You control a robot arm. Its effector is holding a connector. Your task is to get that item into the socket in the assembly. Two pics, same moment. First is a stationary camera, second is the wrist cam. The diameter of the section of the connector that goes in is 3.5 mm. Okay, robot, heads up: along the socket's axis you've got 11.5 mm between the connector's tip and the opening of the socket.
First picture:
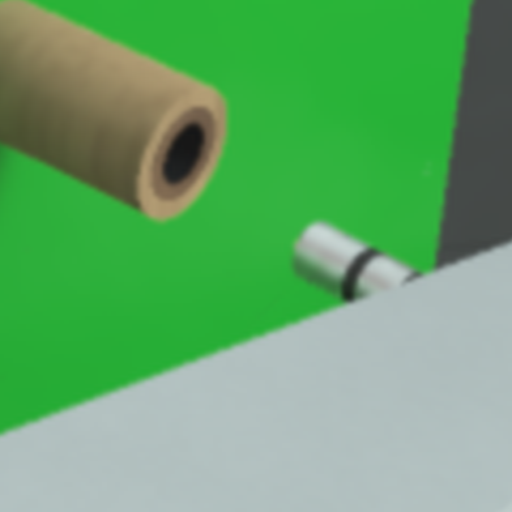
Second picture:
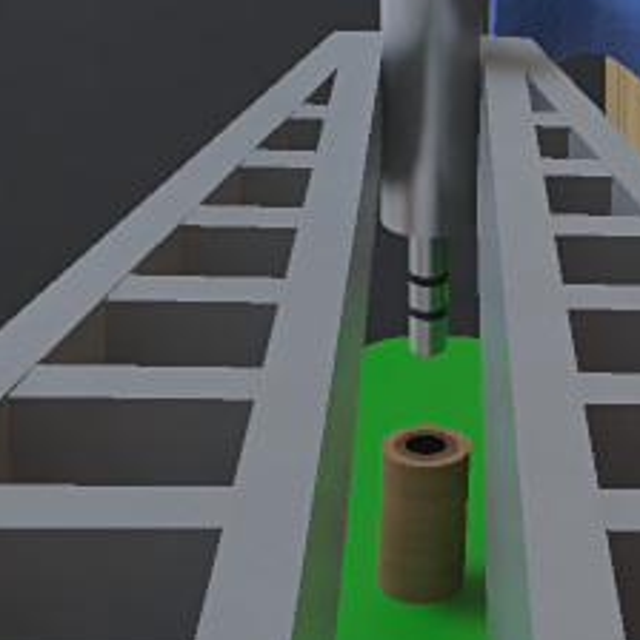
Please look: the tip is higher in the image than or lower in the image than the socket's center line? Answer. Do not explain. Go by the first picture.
Lower
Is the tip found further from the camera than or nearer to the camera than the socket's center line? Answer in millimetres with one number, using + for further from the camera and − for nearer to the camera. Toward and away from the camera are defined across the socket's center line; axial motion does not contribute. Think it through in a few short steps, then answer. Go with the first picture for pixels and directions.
The first picture: tip at x=305, y=246, socket at x=183, y=153
The second picture: tip at x=428, y=351, socket at x=426, y=445
Let g be the gap along the axis, d the offset away from the first picture's camera, and s the offset downward in the first picture
s ≈ 1.8 mm
In the first picture it looks 8.7 mm out along the axis: 0.87 g + 0.49 d = 8.7
In the second picture it looks -0.1 mm across the axis (right is positive): 0.59 d + 0.81 s = -0.1
Solving: g = 11.5 mm, d = -2.6 mm
=> -2.6
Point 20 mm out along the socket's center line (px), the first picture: x=457, y=285
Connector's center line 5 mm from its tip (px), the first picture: x=371, y=281
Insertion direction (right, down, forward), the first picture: [-0.80, -0.33, 0.51]
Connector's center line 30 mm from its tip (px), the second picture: x=431, y=52
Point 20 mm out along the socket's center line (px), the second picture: x=433, y=254
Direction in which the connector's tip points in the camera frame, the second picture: [-0.06, 0.93, 0.36]
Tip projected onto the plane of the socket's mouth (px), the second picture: x=423, y=461
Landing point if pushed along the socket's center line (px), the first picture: x=149, y=171
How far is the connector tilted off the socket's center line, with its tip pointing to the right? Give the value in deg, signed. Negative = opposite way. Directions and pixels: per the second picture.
1
